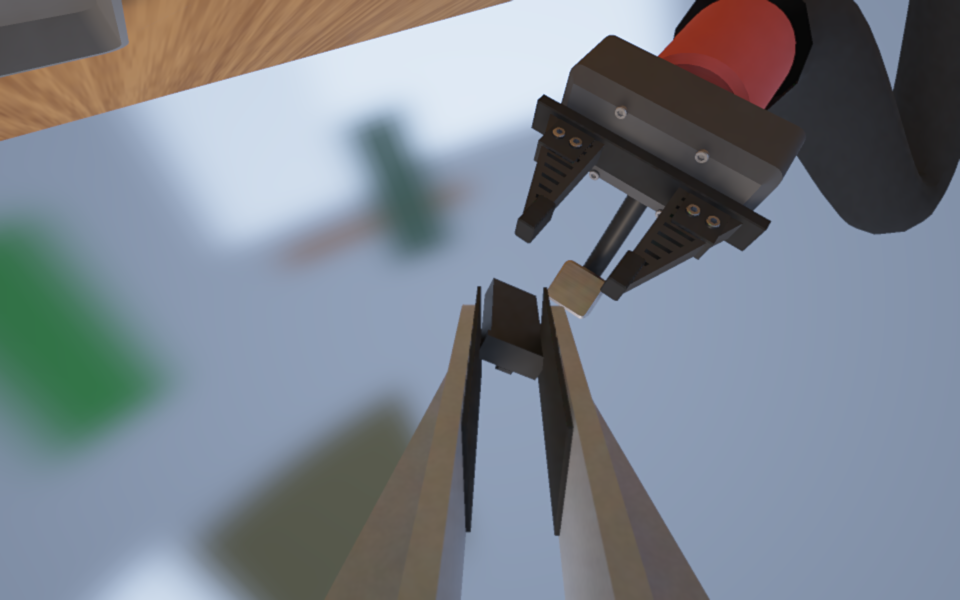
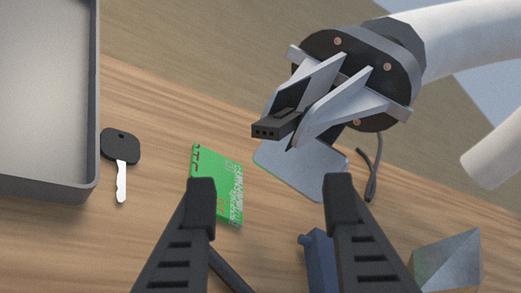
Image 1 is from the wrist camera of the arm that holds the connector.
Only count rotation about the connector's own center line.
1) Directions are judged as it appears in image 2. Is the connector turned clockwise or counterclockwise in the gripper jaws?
Counterclockwise
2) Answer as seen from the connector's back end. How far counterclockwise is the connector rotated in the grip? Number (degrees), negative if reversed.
-25
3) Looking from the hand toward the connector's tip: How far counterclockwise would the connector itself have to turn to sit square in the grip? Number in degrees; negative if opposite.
25
